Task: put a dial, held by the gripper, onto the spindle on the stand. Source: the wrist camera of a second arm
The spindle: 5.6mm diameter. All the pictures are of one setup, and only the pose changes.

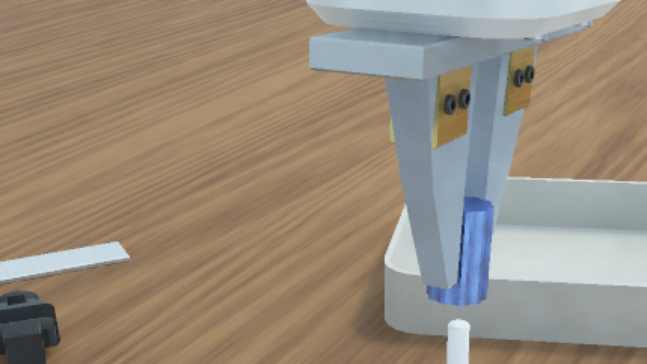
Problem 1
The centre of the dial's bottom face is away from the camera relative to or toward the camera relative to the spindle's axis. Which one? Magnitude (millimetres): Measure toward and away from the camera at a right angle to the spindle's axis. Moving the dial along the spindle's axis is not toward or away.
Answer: toward, 5.0 mm
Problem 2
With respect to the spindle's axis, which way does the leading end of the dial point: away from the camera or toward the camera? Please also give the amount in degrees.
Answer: toward, 4 deg

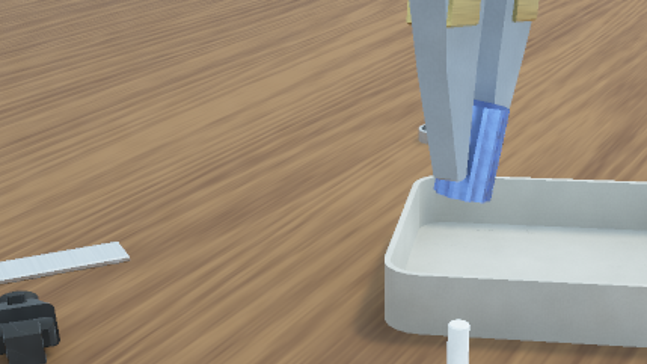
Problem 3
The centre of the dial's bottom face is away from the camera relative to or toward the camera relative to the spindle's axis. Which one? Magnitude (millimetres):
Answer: away, 18.0 mm
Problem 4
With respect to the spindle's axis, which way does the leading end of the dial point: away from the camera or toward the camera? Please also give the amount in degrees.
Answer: toward, 8 deg

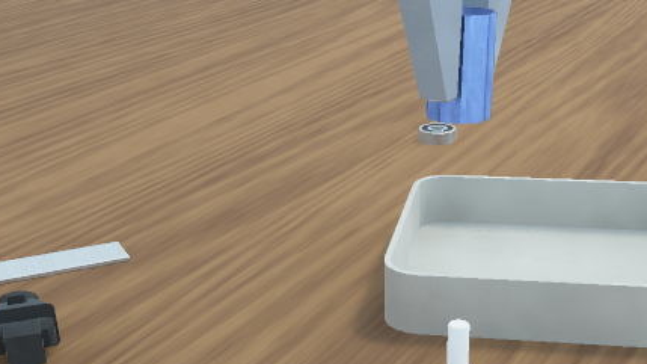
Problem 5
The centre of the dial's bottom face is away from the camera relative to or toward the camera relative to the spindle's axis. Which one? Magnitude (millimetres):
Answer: away, 0.8 mm
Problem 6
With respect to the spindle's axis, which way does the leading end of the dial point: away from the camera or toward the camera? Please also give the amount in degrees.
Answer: toward, 2 deg

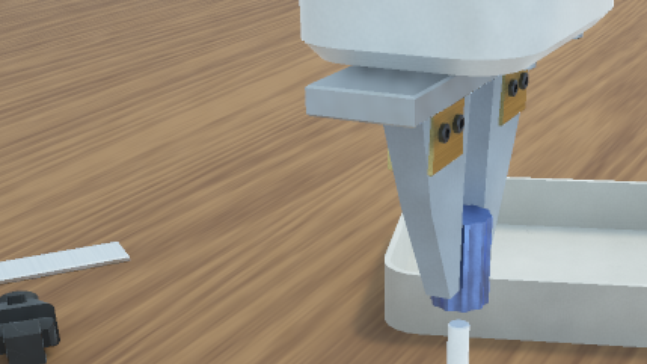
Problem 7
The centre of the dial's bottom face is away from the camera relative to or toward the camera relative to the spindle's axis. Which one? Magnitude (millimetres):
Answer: away, 3.5 mm
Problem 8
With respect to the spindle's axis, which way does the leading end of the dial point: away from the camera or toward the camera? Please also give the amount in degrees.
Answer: 0 deg

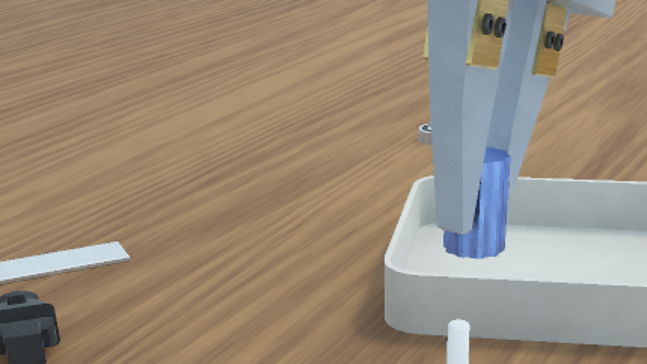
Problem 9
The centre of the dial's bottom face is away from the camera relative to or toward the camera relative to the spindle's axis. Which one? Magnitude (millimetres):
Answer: toward, 1.5 mm
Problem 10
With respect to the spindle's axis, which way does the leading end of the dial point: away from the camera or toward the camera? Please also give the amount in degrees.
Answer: toward, 2 deg

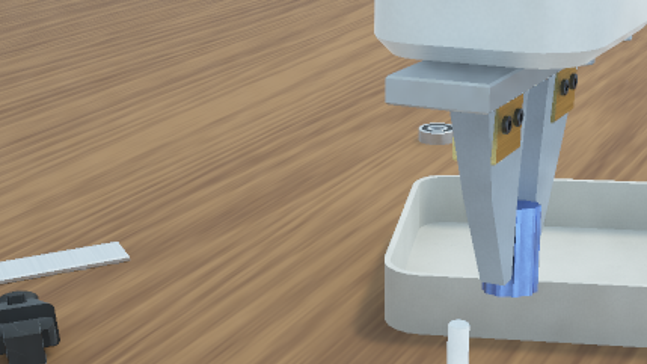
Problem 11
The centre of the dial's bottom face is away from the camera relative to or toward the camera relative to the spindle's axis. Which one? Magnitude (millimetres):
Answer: away, 18.8 mm
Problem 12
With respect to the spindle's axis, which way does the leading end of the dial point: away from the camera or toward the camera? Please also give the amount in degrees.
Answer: toward, 9 deg
